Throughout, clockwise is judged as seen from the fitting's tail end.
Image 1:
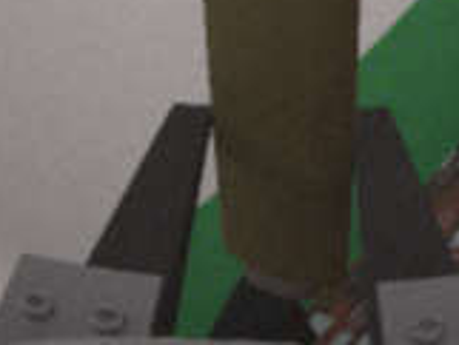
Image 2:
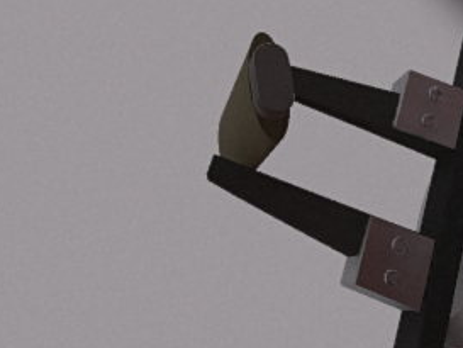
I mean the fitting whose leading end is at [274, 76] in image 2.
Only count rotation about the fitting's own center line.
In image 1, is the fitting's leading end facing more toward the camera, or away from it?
Away

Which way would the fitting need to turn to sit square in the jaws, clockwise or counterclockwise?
Counterclockwise
